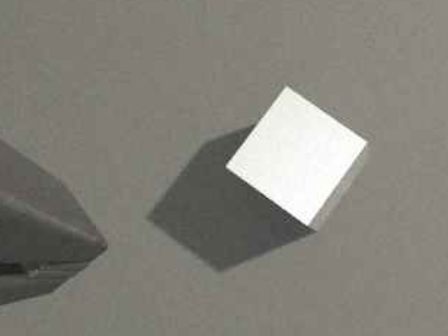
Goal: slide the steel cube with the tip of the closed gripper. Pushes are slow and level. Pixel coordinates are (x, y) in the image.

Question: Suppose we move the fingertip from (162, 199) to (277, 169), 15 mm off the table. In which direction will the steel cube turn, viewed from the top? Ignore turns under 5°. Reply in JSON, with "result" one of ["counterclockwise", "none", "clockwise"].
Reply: {"result": "clockwise"}
